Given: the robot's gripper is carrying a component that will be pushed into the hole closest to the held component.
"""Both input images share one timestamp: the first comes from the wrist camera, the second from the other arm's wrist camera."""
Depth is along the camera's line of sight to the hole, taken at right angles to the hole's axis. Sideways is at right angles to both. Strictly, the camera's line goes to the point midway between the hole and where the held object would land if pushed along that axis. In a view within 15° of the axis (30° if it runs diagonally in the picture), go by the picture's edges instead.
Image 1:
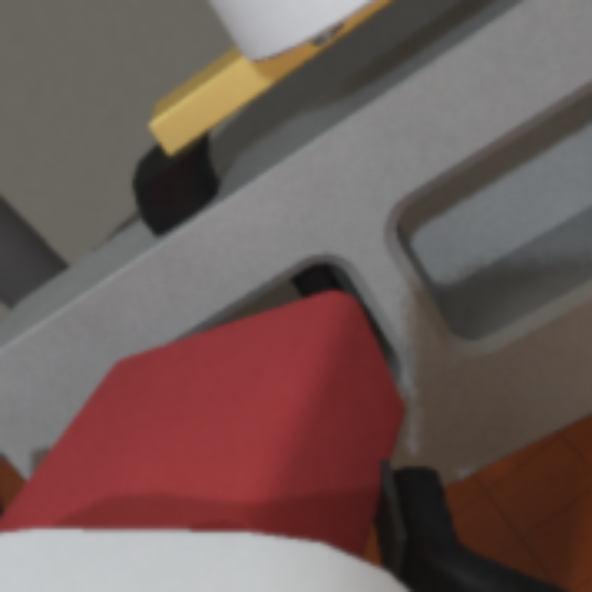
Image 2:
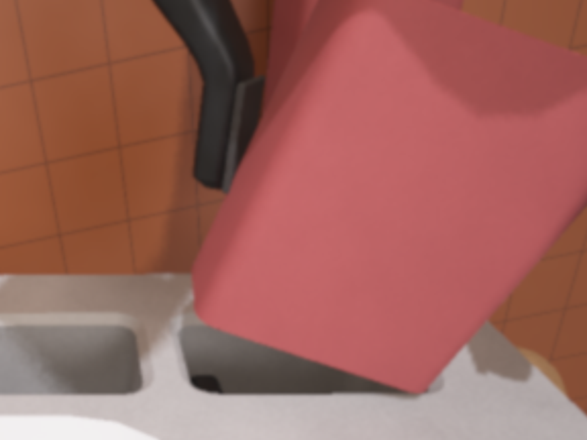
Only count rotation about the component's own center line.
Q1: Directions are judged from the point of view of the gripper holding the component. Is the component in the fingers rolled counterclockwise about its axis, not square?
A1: yes

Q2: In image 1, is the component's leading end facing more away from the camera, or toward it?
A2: away

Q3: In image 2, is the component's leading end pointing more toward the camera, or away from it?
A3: away
